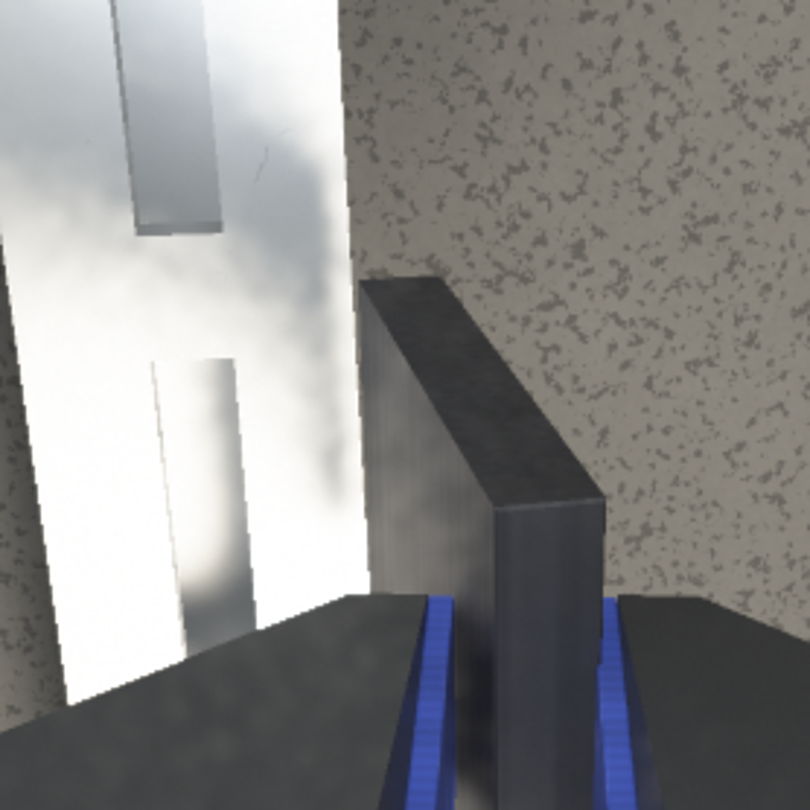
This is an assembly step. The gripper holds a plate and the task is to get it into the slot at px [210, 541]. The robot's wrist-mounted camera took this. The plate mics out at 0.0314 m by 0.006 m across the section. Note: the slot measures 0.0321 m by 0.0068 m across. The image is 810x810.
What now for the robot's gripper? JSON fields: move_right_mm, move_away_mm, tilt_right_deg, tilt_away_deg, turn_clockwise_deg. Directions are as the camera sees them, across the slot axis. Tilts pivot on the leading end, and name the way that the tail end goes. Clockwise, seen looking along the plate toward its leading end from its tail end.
{"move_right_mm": -15.5, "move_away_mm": 11.4, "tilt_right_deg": -8, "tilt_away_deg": 0, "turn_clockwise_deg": -1}
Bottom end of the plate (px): (404, 478)
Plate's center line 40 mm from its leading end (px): (530, 730)
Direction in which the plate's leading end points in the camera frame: [-0.25, -0.45, 0.86]
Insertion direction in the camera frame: [-0.12, -0.46, 0.88]
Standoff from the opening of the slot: 13.9 mm
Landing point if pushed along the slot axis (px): (395, 416)
